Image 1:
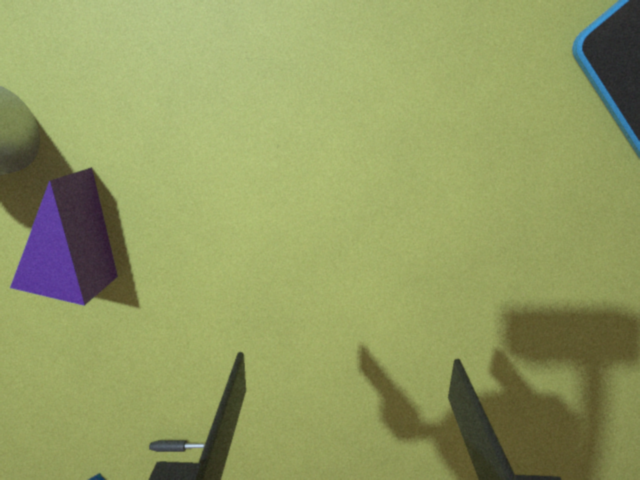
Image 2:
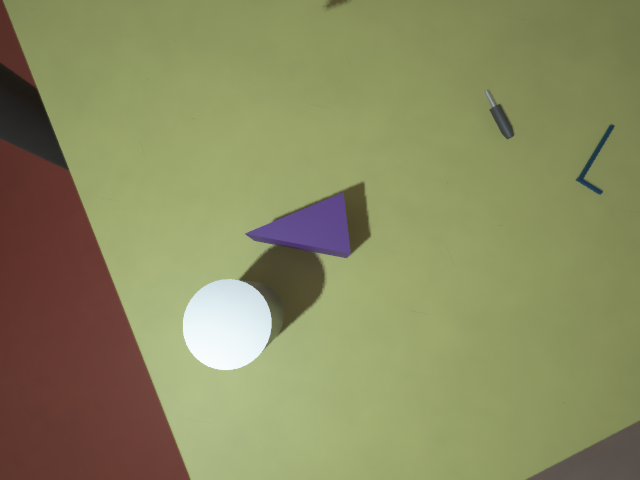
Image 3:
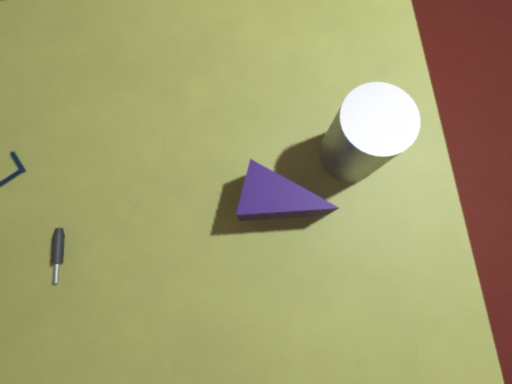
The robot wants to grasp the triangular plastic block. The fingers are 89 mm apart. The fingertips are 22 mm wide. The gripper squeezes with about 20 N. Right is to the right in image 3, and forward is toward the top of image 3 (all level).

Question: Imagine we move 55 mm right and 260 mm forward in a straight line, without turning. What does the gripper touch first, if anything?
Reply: Nothing
